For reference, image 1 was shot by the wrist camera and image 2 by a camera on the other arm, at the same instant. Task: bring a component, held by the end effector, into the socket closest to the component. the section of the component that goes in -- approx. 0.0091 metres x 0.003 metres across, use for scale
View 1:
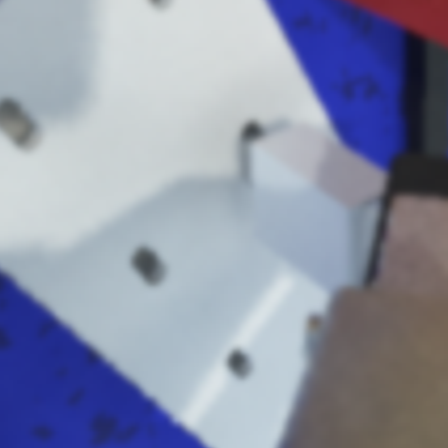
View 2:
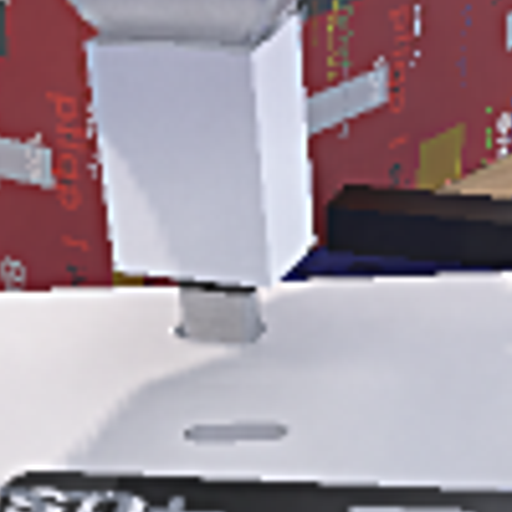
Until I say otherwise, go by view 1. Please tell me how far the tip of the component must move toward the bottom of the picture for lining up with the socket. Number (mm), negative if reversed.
-3.0

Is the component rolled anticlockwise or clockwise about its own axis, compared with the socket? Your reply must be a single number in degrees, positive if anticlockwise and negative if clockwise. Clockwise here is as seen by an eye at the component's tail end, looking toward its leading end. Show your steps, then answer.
Across its leading end, its midline runs from [240, 160] to [254, 154]
Matched to the socket, that would run from [241, 163] to [253, 151]
So it's rolled about 30° clockwise
Answer: -30

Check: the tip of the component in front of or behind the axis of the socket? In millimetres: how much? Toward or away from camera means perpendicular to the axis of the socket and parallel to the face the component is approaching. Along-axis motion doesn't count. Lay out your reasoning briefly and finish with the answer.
View 1: leading end at [247, 157], socket at [256, 141]
View 2: leading end at [222, 335], socket at [219, 329]
Let g be the gap along the axis, d the offset away from view 1's camera, and s the offset downward in view 1
s ≈ 3.0 mm
In view 1 it looks 0.0 mm out along the axis: 0.8 g + 0.61 d - 0.01 s = 0.0
In view 2 it looks 0.3 mm across the axis (right is positive): 0.94 d + 0.35 s = 0.3
Solving: g = 0.6 mm, d = -0.8 mm
Answer: in front, 0.8 mm

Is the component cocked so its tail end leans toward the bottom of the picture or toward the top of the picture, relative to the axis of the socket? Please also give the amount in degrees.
down, 3°

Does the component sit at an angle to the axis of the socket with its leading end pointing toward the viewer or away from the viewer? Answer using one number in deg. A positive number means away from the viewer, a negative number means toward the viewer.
7

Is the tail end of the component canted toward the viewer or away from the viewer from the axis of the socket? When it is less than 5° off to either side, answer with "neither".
toward
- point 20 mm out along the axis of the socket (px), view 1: [342, 191]
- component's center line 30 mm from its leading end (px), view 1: [363, 239]
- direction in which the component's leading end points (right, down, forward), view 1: [-0.67, -0.42, 0.62]
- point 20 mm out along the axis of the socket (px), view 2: [219, 142]
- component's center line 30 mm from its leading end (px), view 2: [193, 54]
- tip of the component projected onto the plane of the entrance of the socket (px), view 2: [222, 340]
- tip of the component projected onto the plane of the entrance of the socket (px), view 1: [244, 155]
